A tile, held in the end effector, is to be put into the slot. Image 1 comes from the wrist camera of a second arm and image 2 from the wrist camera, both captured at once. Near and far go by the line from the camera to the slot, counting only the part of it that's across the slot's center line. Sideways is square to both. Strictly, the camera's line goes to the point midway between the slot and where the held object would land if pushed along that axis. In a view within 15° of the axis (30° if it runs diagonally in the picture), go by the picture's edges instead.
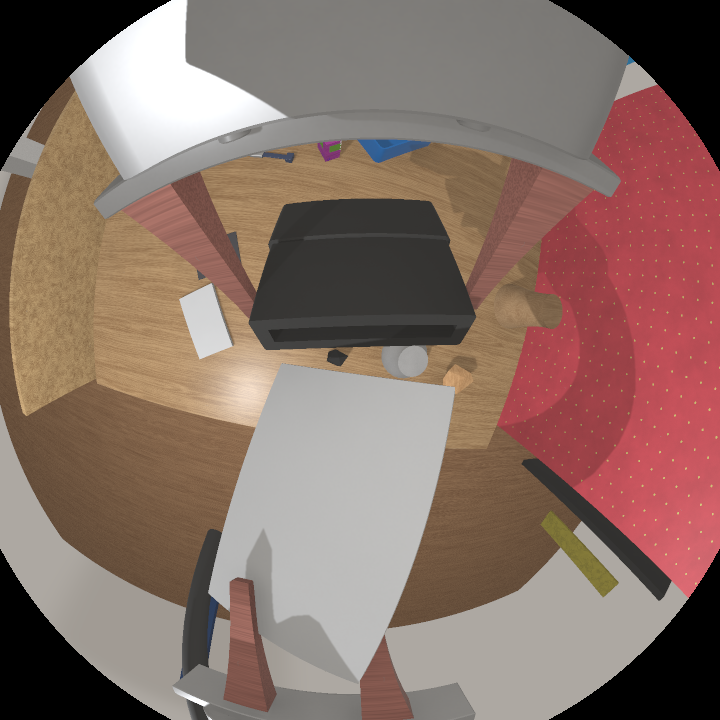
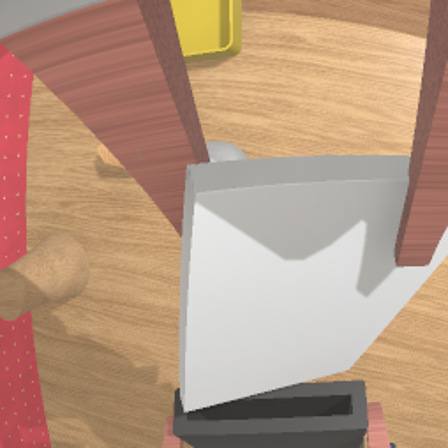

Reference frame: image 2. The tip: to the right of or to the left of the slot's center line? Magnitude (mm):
4.0 mm right

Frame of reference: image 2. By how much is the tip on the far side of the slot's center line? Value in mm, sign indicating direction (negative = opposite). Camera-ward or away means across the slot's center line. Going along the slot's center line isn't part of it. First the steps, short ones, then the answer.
Image 2: tip at (268, 382), slot at (267, 408)
Image 1: tip at (358, 377), slot at (363, 332)
Let g be the gap along the axis, d the offset away from image 2's camera, and s the offset to the right in image 2
s ≈ 4.0 mm
In image 2 it looks 8.1 mm out along the axis: 0.3 g + 0.95 d - 0.04 s = 8.1
In image 1 it looks 14.5 mm out along the axis: 0.83 g + 0.51 d + 0.2 s = 14.5
Solving: g = 13.9 mm, d = 4.3 mm
=> 4.3

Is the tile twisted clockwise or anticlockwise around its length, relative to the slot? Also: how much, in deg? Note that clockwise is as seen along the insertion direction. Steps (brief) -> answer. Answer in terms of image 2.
Across its tip, its midline runs from (182, 403) to (345, 362)
Matched to the slot, that would run from (179, 376) to (351, 387)
So it's rolled about 18° anticlockwise
=> 18° anticlockwise

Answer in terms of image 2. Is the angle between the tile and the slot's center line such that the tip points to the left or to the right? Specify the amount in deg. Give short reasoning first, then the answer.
Tip at (268, 382)
50 mm back along its center line: (303, 309)
If it were straight, that would be at (241, 316)
The difference has a component of 60.1 px to the right
At about 4.02 px/mm, that's 60.1 / 4.02 = 15.0 mm
Its rear end leans asin(15.0 / 50) = 17° that way, so its tip points to the left
=> 17° left

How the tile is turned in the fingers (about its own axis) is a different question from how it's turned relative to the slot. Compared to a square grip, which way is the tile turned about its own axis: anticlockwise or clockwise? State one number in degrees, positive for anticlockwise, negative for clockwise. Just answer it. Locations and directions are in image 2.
19
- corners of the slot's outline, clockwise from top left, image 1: (267, 329), (457, 324), (450, 337), (274, 342)
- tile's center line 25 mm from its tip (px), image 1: (335, 452)
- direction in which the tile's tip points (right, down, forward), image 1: [0.28, -0.87, 0.40]
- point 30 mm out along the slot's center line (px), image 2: (254, 382)
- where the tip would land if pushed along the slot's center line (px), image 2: (272, 393)
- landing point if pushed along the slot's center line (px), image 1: (357, 341)

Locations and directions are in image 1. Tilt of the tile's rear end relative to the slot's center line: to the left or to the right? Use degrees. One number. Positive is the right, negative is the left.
-18
